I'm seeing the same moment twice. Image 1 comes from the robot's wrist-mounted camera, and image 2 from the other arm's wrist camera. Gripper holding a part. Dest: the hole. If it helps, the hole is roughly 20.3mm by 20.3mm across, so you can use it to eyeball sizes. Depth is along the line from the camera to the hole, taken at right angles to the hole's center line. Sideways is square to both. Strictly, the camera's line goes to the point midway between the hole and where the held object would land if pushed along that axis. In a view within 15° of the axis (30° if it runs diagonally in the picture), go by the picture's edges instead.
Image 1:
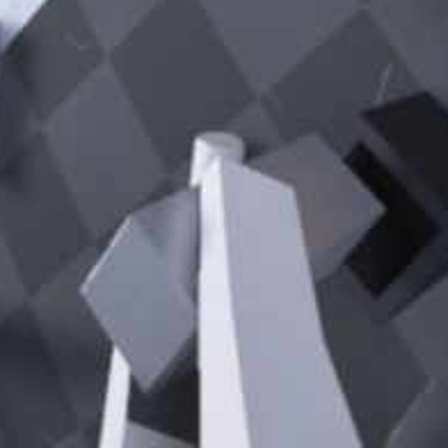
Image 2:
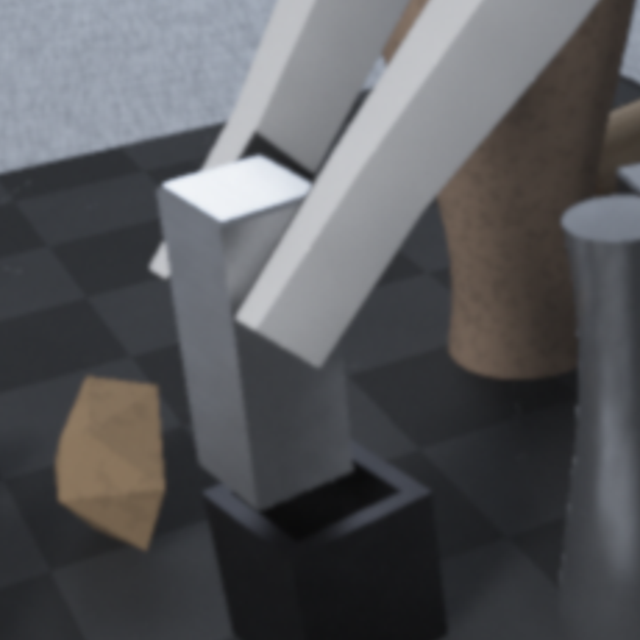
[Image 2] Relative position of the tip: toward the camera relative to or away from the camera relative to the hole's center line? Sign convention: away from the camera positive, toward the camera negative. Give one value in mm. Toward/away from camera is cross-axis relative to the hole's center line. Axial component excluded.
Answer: -2.7
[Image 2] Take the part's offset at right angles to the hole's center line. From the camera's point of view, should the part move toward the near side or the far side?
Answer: Toward the far side.
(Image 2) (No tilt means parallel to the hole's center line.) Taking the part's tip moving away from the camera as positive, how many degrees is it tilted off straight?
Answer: 1.9°
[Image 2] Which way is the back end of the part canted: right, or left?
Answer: It's canted right.
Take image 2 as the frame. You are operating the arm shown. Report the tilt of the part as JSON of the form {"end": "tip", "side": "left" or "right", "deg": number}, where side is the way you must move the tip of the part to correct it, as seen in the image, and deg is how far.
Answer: {"end": "tip", "side": "right", "deg": 2.8}
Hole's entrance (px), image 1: (368, 219)
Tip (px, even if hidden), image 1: (326, 200)
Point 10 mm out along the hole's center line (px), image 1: (339, 234)
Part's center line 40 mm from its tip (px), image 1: (175, 286)
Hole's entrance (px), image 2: (316, 491)
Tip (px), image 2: (276, 471)
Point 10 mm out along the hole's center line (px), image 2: (307, 439)
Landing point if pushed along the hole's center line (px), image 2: (282, 506)
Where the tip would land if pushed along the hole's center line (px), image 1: (345, 191)
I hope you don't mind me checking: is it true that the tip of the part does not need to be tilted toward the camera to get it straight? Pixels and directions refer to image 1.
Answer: Yes
